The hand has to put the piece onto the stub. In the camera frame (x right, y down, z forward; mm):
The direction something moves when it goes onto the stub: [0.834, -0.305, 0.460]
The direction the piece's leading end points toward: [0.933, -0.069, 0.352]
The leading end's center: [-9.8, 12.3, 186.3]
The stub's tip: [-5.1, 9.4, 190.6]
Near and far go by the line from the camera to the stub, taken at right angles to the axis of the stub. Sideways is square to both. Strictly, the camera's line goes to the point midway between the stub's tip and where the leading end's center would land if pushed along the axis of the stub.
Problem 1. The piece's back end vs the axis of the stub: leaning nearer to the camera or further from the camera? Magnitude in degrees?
Further, 5 degrees
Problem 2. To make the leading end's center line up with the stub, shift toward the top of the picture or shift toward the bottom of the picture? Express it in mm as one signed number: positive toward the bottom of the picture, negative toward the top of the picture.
-1.1
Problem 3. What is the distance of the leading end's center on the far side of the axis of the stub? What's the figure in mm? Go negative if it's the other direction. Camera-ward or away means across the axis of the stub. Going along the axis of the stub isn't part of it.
-1.3
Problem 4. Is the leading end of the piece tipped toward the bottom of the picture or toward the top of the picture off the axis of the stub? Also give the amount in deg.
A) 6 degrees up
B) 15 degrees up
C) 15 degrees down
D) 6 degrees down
C
